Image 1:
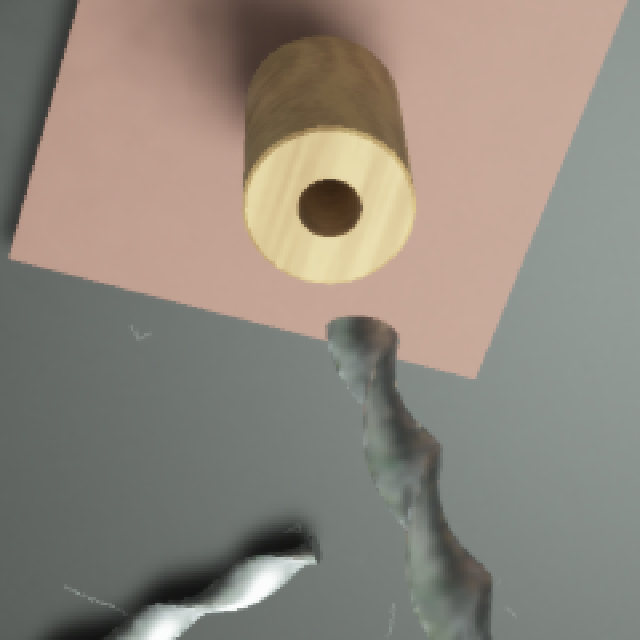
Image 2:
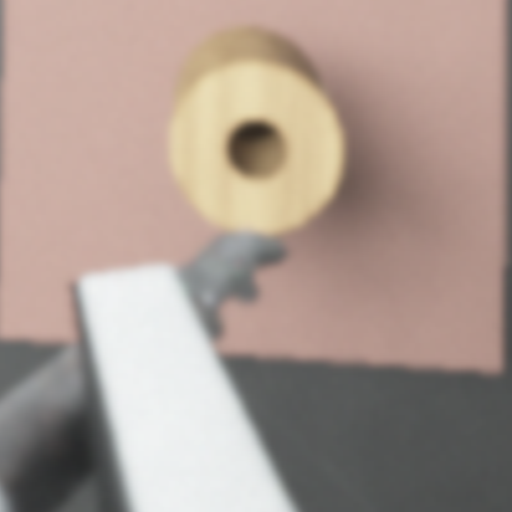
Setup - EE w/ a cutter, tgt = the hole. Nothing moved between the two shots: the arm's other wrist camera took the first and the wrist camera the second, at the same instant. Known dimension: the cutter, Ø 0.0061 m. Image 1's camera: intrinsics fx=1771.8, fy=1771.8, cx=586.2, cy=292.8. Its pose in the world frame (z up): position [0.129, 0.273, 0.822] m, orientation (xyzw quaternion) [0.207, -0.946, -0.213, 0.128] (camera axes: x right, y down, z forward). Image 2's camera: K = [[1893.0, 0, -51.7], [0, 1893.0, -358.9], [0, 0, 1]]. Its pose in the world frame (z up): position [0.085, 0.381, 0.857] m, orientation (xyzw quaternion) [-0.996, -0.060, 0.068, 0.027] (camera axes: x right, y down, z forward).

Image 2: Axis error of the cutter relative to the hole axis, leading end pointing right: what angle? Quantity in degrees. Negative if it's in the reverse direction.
11
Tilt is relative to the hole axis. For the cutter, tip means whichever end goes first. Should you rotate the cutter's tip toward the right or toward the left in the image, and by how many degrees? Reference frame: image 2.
Toward the left, 11°
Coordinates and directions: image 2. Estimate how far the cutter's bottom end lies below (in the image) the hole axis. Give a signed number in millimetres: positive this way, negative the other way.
3
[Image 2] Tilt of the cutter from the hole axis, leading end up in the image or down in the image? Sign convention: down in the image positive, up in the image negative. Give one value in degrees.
5
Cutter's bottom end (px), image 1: (359, 328)
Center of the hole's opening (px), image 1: (329, 208)
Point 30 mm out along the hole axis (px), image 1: (338, 349)
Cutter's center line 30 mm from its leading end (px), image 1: (442, 563)
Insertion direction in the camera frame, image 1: [-0.15, -0.46, 0.88]
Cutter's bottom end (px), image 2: (254, 252)
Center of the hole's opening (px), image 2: (256, 149)
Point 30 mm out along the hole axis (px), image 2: (265, 218)
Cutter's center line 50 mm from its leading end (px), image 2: (116, 376)
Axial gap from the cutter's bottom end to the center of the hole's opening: 31 mm
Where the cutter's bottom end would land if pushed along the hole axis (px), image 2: (246, 176)
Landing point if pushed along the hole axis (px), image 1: (347, 186)
